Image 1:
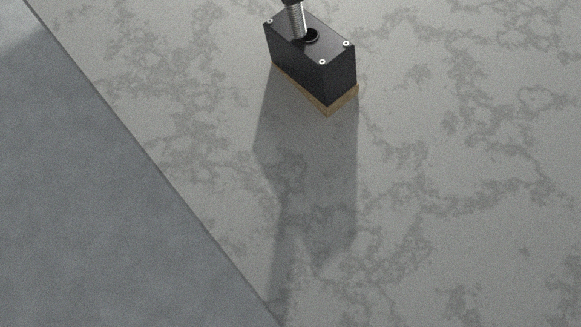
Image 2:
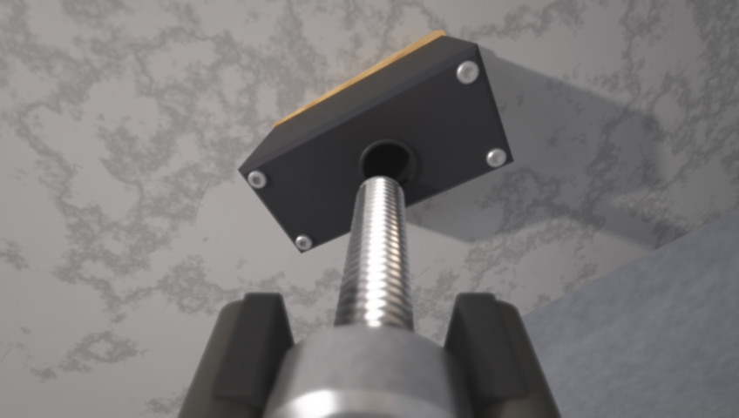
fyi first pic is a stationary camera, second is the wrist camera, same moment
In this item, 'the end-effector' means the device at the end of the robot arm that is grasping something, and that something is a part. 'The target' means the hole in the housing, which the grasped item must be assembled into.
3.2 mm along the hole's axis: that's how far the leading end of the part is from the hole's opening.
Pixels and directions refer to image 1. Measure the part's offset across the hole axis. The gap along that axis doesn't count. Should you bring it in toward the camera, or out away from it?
In toward the camera

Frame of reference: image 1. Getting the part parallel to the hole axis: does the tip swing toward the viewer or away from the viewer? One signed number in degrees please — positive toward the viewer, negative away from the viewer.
-3

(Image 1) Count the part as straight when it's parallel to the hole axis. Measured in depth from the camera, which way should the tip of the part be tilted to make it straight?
Away from the camera
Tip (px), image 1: [298, 33]
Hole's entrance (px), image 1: [308, 34]
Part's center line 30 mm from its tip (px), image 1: [293, 7]
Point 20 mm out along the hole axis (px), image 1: [306, 18]
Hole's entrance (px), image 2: [387, 167]
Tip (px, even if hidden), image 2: [380, 196]
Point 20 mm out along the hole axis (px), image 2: [391, 195]
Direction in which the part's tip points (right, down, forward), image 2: [0.05, -0.51, 0.86]
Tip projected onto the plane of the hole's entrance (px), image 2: [380, 192]
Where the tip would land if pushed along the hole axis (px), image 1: [298, 35]

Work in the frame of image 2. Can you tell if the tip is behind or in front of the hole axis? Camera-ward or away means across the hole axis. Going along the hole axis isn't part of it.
Behind

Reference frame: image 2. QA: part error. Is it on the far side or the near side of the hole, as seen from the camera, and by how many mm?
Far side, 8.8 mm
